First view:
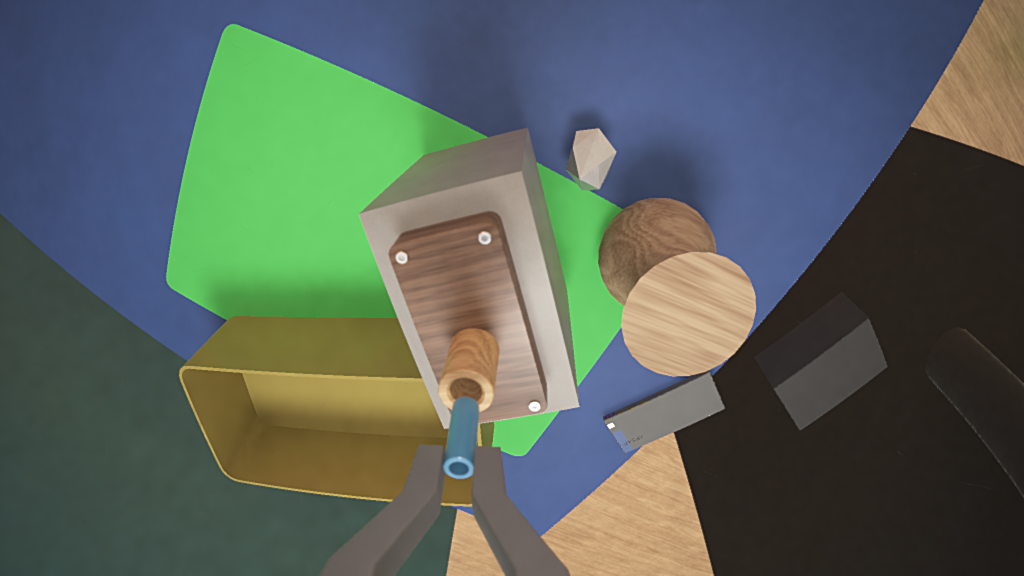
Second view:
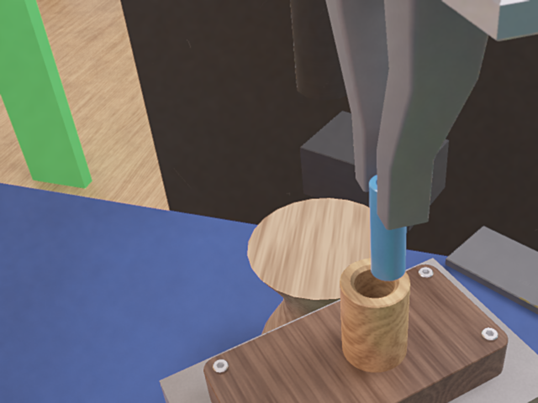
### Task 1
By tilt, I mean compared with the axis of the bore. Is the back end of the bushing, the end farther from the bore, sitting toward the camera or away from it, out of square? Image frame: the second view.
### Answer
Away from it
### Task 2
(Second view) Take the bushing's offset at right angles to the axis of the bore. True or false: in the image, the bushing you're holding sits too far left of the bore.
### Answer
False
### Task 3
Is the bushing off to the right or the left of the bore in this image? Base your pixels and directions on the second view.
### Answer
The right
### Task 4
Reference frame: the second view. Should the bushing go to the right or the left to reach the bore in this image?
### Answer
The left
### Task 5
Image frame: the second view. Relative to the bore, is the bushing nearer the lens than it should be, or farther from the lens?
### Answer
Farther
